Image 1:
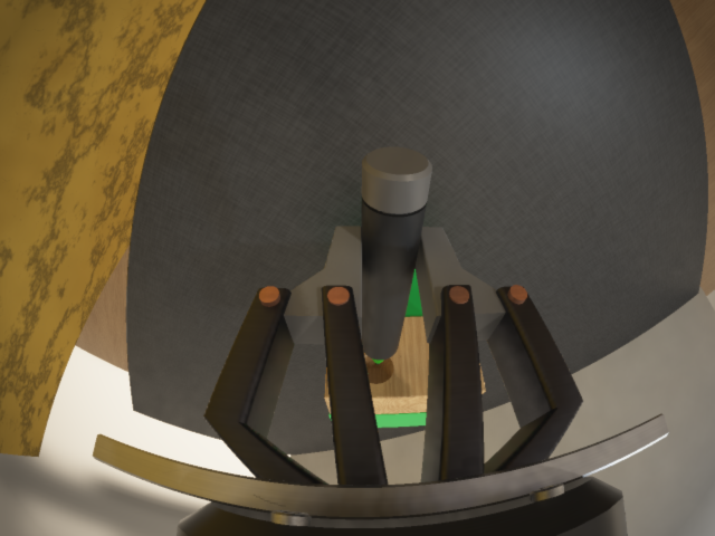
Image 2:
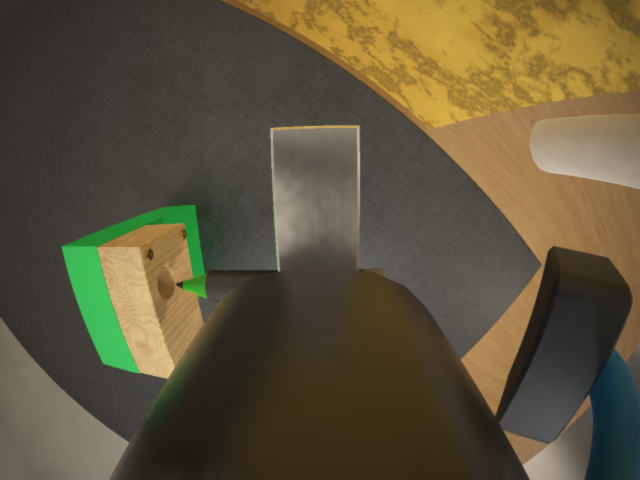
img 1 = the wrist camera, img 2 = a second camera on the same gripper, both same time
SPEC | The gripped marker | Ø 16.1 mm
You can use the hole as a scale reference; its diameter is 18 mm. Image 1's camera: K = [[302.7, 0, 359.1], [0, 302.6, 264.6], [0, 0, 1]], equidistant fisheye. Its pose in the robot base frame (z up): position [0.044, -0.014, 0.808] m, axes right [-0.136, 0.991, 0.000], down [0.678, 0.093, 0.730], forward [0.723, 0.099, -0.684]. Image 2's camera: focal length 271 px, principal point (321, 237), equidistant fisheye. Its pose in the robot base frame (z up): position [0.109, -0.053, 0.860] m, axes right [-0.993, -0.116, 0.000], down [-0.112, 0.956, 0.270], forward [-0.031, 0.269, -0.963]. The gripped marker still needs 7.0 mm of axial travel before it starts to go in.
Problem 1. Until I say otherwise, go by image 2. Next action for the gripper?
It's lined up and straight, so slide it straight in.
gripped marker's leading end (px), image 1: (377, 363)
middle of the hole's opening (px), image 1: (376, 367)
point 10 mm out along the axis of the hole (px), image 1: (377, 359)
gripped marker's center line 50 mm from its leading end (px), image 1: (384, 303)
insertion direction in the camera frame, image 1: [0.00, 0.68, 0.73]
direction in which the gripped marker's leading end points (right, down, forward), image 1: [0.00, 0.68, 0.73]
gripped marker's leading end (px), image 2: (176, 284)
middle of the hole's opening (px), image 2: (166, 282)
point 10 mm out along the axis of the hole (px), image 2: (182, 283)
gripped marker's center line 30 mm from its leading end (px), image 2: (228, 286)
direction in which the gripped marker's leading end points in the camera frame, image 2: [-1.00, 0.02, 0.01]
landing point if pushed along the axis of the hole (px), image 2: (166, 284)
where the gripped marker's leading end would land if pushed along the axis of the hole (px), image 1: (376, 369)

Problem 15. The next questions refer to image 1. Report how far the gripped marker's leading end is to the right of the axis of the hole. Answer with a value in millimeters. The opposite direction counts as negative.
0.4

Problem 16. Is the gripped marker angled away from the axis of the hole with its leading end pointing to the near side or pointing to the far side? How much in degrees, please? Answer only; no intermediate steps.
0°

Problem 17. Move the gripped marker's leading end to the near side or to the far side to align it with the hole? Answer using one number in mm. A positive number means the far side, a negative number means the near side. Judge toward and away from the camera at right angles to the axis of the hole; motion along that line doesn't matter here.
0.7
